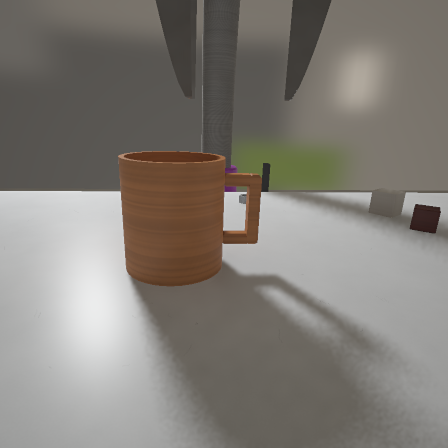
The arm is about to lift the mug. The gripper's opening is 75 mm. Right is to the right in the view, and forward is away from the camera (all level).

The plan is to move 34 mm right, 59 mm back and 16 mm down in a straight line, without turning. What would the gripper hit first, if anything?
Nothing
